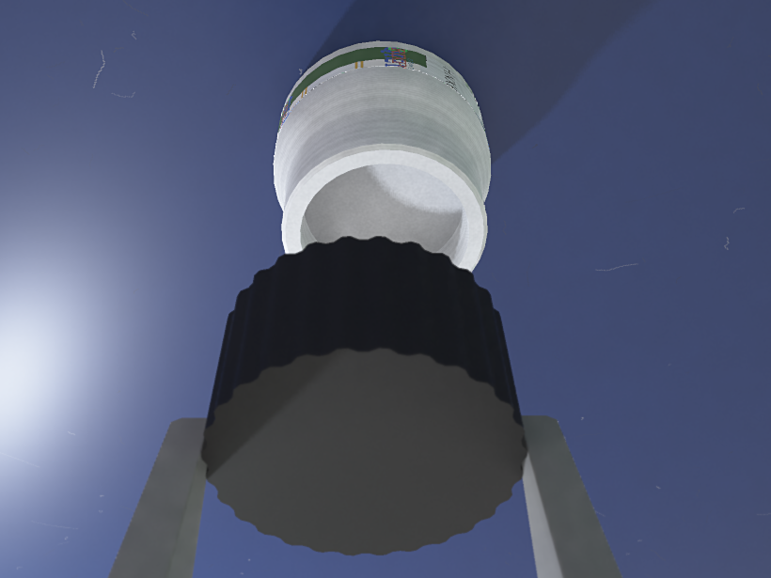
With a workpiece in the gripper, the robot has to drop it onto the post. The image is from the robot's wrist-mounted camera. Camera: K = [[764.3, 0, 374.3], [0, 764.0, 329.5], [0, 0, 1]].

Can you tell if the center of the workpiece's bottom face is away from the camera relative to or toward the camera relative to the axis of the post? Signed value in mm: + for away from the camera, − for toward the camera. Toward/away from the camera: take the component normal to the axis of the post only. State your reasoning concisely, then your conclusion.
Leading end at (364, 350), post at (384, 238)
Gap along the axis ≈ 40.6 mm
Pushed straight on, it lands at (363, 233)
Its miss has a component of 5.7 px toward the camera
Scale that way ≈ 3.39 px/mm
Offset = 5.7 / 3.39 = 1.7 mm
Final answer: -1.7
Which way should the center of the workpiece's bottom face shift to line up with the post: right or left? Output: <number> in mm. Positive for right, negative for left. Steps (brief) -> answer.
Leading end at (364, 350), post at (384, 238)
Gap along the axis ≈ 40.6 mm
Pushed straight on, it lands at (363, 233)
Its miss has a component of 20.6 px left
Scale that way ≈ 4.14 px/mm
Offset = 20.6 / 4.14 = 5.0 mm
Final answer: 5.0
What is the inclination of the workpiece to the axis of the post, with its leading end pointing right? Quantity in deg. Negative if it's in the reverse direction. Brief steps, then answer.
Leading end at (364, 350)
20 mm back along its center line: (364, 425)
If it were straight, that would be at (365, 426)
The difference has a component of 0.3 px left
At about 5.48 px/mm, that's 0.3 / 5.48 = 0.1 mm
Its back end leans asin(0.1 / 20) = 0° that way
Final answer: 0
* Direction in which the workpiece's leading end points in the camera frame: [-0.01, -0.66, 0.75]
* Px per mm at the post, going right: 4.1
